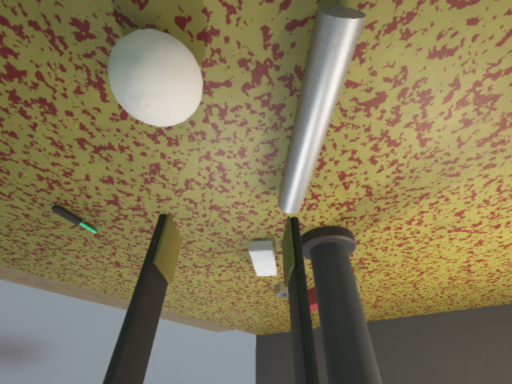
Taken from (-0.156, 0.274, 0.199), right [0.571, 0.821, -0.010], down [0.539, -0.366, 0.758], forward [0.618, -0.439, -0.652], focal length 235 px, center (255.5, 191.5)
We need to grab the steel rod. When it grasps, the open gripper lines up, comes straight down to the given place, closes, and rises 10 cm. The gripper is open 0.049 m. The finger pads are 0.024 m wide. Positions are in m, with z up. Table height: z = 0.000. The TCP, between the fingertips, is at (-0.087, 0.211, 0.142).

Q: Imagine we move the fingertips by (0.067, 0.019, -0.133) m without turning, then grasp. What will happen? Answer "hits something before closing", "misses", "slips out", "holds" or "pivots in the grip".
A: holds
